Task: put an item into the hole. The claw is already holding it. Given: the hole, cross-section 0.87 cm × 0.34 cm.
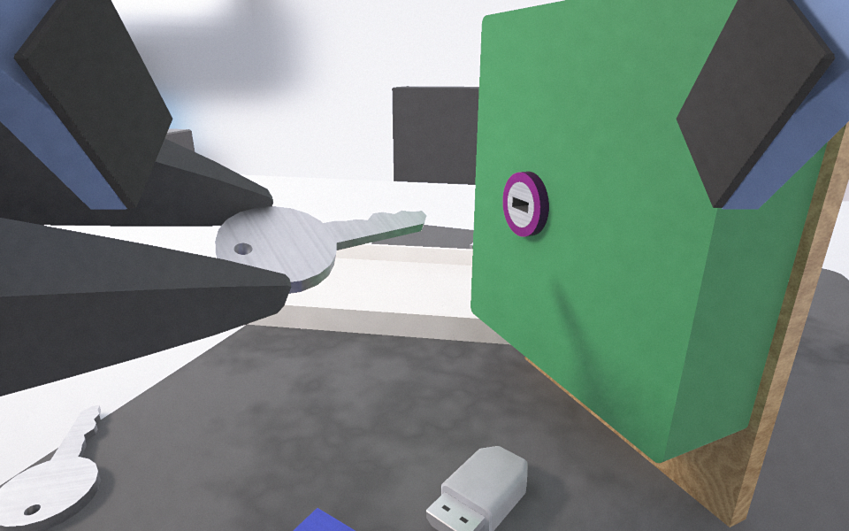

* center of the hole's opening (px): (520, 204)
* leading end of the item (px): (423, 216)
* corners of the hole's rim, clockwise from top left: (512, 196), (529, 202), (528, 213), (512, 206)
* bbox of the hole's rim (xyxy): [512, 196, 529, 213]
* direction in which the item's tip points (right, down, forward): [0.80, -0.22, 0.55]
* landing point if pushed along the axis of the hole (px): (521, 205)
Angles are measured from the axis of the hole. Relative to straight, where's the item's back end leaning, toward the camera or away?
It's leaning toward the camera.
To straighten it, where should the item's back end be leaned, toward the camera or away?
It should be leaned away from the camera.
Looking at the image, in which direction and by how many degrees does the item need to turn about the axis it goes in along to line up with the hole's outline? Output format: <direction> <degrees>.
counterclockwise 24.8
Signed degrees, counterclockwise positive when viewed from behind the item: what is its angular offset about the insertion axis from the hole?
-24.8
